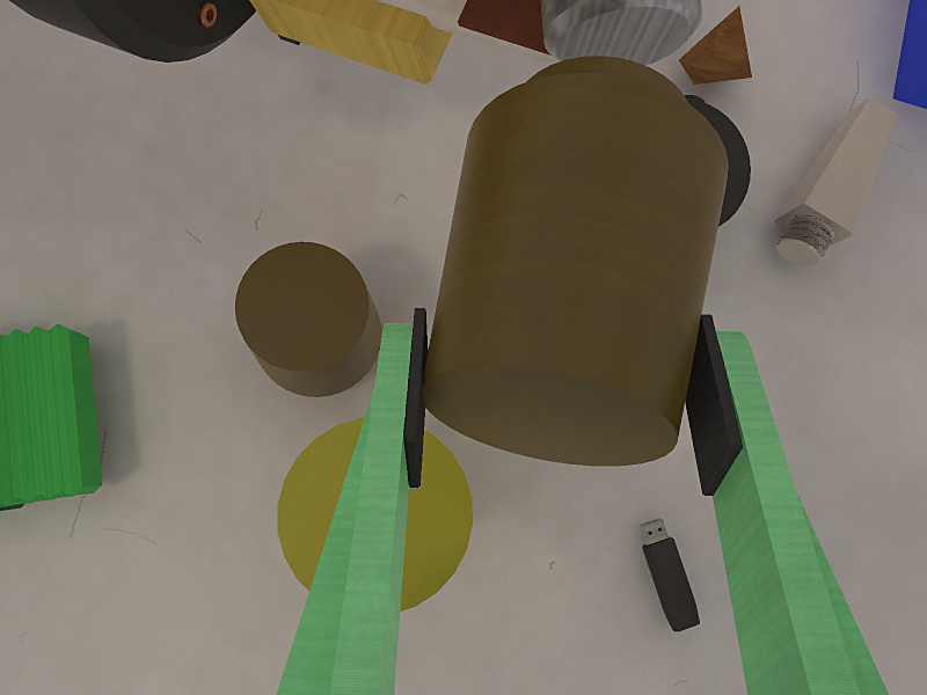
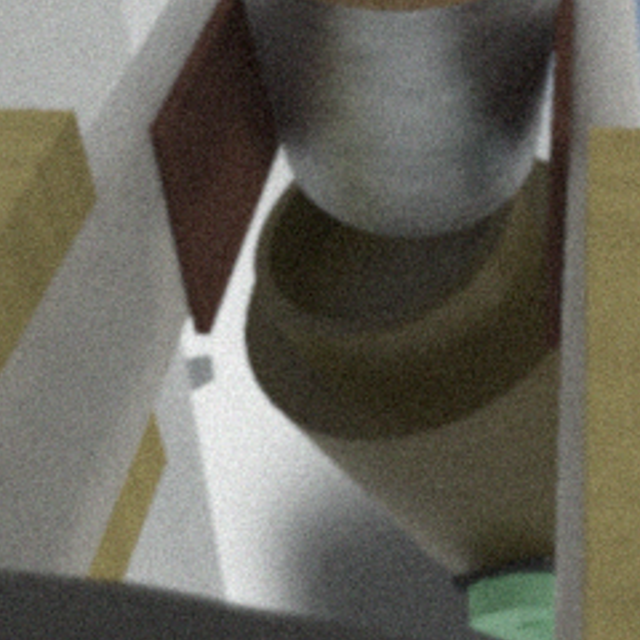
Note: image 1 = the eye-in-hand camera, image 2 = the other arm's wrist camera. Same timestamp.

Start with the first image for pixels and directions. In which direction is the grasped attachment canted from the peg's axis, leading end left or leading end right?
Right
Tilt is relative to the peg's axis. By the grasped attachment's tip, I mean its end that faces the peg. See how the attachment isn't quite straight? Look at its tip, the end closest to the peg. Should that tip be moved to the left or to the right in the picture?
Left
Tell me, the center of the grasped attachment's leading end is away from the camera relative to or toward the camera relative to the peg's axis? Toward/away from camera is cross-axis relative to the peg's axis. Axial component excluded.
Away
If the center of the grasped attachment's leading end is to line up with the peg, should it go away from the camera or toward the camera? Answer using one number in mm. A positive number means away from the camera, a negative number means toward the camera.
-2.9
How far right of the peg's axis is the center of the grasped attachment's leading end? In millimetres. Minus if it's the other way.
-4.6
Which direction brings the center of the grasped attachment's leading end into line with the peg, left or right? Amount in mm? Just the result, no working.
Right, 4.6 mm
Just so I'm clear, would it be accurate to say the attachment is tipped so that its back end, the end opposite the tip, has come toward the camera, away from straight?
Yes
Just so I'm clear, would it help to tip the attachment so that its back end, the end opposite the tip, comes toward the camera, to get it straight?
No
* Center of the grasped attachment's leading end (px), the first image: [600, 124]
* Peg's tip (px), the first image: [622, 42]
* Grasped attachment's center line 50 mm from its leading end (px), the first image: [548, 400]
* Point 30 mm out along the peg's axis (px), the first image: [637, 223]
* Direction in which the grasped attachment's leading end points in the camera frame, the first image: [0.22, -0.89, 0.40]
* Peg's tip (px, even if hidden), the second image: [411, 129]
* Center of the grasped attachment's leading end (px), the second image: [379, 221]
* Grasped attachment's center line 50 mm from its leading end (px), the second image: [517, 452]
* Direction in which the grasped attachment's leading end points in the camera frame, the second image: [-0.29, -0.61, -0.74]
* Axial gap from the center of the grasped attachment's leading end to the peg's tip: 12.0 mm
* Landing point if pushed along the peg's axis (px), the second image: [373, 165]
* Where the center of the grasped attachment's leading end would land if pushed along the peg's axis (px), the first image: [594, 55]
